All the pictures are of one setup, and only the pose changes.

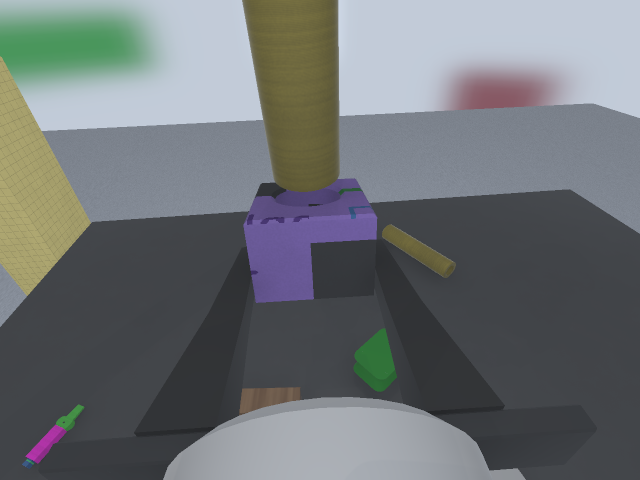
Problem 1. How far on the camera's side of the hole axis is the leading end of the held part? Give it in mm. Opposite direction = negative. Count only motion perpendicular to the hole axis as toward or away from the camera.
0.0
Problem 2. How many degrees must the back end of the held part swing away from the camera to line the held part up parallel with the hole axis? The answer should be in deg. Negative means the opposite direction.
17
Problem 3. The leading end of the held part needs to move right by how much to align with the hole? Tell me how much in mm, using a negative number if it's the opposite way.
0.0
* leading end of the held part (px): (306,172)
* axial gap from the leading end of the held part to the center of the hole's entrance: 9.2 mm

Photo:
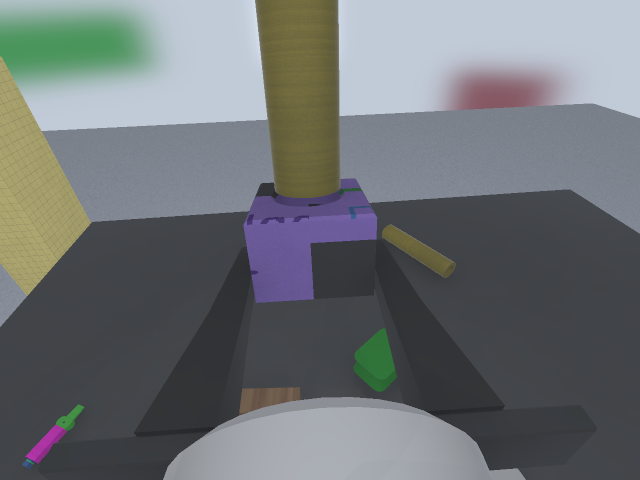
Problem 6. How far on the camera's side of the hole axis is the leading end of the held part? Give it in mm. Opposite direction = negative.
0.1
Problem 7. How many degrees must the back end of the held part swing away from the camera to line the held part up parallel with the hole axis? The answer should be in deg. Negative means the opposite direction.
0
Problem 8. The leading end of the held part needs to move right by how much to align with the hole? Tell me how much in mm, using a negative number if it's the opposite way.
-0.1
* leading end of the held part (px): (307,187)
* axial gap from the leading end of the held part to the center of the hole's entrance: 2.8 mm

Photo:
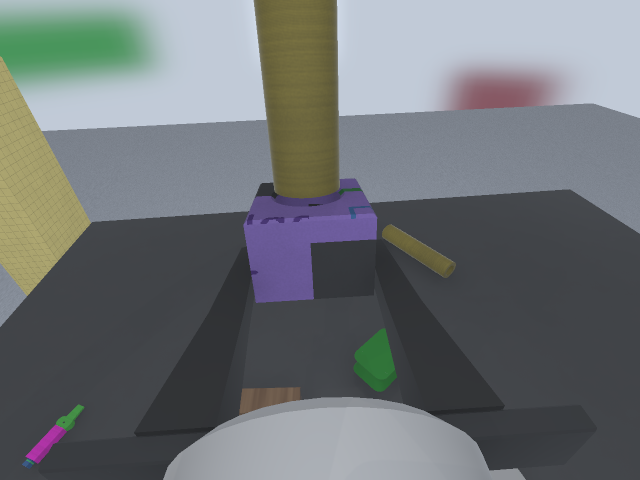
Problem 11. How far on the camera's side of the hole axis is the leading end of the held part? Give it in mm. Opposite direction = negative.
0.0
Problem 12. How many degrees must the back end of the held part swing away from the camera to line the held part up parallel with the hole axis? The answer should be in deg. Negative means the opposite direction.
0
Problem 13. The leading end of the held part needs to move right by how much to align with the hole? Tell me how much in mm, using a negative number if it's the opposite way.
0.1
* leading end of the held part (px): (307,187)
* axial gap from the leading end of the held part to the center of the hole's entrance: 2.8 mm

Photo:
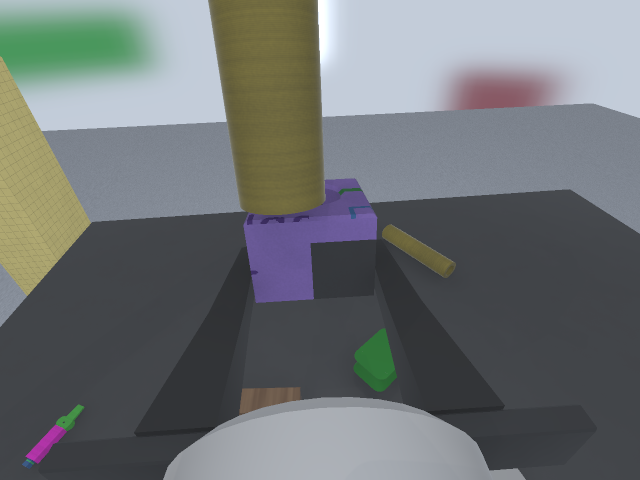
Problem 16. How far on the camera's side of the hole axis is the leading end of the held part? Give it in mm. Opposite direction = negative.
31.5
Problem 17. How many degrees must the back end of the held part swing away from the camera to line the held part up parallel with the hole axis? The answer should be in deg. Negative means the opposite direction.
-2
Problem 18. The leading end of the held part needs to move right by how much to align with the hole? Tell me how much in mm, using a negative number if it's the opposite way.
9.4
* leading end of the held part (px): (283,200)
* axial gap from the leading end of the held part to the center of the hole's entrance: 8.5 mm

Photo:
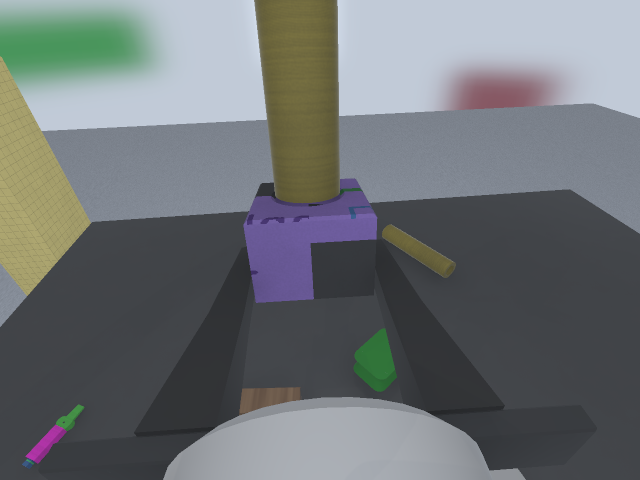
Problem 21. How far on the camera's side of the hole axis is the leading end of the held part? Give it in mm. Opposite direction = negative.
0.0
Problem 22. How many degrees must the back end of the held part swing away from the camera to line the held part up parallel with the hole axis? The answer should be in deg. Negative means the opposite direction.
0
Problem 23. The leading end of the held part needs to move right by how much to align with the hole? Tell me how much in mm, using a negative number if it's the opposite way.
0.0
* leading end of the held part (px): (307,192)
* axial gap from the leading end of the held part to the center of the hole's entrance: 0.8 mm

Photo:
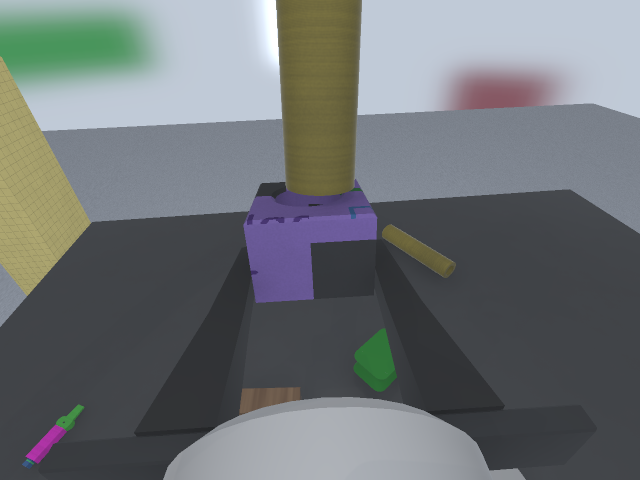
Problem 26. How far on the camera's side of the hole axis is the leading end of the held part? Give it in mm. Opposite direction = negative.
5.5
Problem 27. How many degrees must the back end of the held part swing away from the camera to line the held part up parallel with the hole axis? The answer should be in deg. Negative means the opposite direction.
-1
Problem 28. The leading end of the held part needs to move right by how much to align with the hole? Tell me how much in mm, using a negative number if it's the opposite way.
-5.3
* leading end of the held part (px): (320,185)
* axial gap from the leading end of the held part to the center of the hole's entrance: 5.1 mm

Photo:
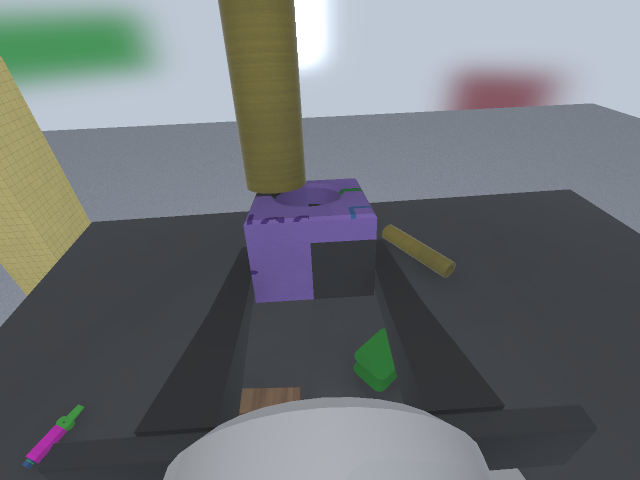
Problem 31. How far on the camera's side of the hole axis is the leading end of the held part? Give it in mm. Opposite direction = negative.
-15.8
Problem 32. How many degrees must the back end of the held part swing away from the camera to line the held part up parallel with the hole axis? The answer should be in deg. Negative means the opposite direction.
0
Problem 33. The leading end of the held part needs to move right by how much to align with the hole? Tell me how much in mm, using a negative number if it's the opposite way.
13.6
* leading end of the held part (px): (276,184)
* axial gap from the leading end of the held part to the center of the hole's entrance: 0.7 mm

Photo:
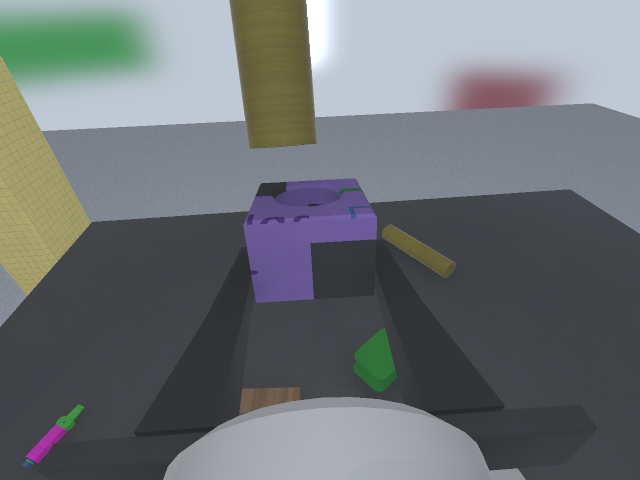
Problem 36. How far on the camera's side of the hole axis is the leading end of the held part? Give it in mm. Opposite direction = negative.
-3.5
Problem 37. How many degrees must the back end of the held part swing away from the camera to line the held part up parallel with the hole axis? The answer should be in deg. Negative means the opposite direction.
-10
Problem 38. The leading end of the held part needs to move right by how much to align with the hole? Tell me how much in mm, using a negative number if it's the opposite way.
8.7
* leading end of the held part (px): (283,146)
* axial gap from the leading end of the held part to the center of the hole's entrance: 19.8 mm
